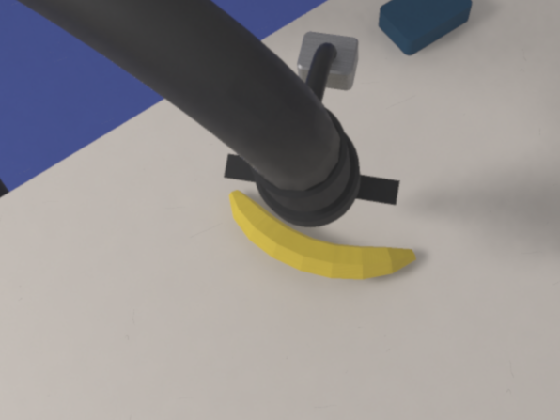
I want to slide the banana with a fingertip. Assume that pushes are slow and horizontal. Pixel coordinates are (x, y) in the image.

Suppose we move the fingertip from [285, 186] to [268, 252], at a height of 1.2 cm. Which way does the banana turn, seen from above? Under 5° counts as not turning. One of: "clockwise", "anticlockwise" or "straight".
anticlockwise
